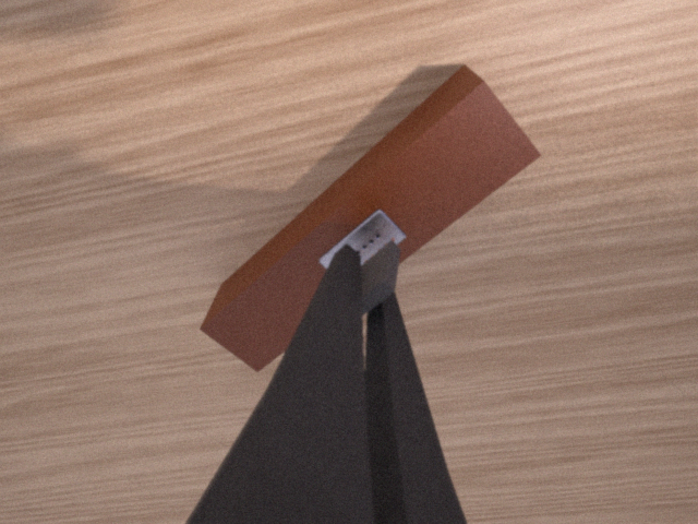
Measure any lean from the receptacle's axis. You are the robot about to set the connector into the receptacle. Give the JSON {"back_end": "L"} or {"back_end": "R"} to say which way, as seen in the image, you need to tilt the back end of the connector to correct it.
{"back_end": "R"}
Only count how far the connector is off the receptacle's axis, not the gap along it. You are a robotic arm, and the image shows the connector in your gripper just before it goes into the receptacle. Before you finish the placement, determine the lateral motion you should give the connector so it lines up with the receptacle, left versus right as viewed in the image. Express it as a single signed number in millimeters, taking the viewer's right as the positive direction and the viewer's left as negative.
-4.2 mm
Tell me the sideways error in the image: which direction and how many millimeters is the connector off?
Right, 4.2 mm
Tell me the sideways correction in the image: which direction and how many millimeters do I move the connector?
Left, 4.2 mm
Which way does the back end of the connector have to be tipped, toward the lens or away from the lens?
Away from the lens
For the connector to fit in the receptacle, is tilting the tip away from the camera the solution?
No
